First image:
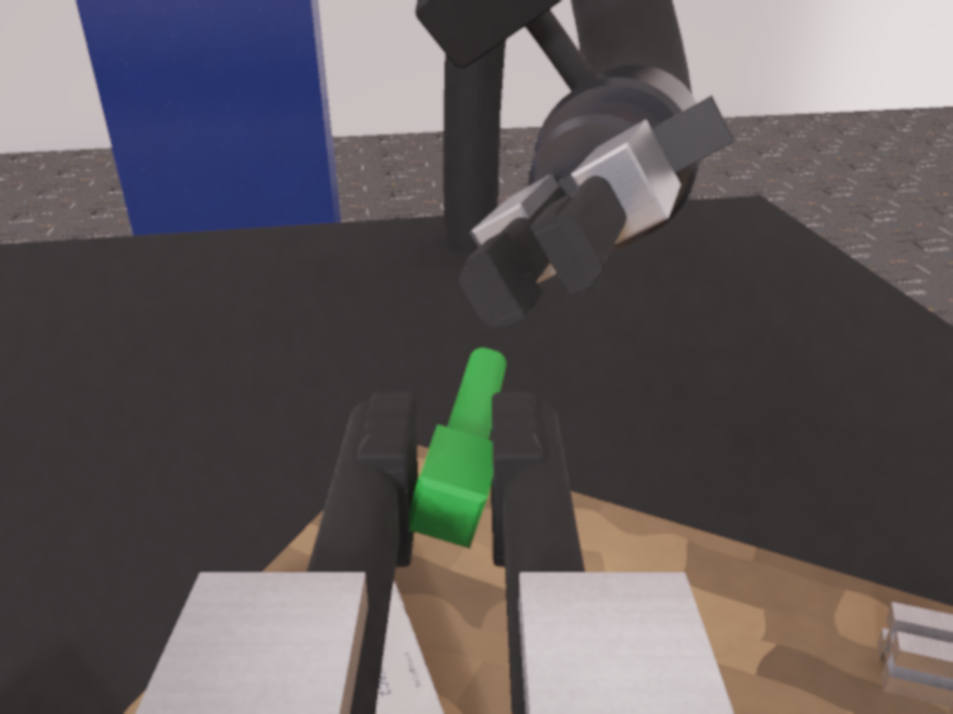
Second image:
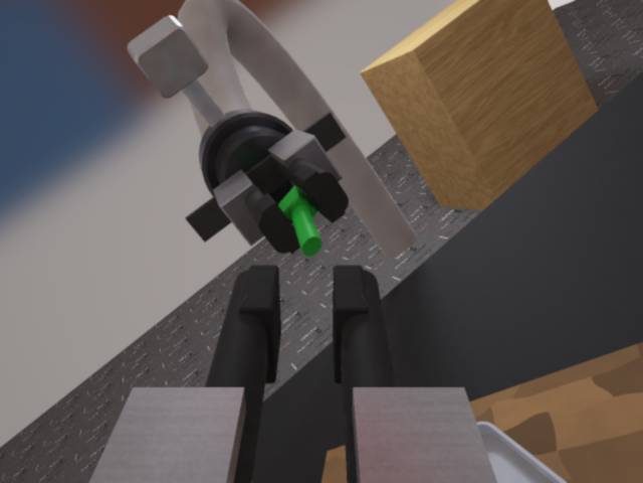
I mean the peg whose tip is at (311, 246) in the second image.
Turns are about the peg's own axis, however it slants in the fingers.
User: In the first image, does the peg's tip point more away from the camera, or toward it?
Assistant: away

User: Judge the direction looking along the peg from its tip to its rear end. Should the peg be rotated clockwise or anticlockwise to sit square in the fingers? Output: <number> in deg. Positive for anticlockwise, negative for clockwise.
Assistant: -14.9

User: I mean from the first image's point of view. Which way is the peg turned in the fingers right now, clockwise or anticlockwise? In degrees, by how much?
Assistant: clockwise, 14.9 degrees

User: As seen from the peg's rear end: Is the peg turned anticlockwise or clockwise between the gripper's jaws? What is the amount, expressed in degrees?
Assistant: clockwise, 14.9 degrees

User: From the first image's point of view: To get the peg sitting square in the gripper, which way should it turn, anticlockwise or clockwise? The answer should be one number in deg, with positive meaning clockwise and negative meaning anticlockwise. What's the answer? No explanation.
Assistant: -14.9
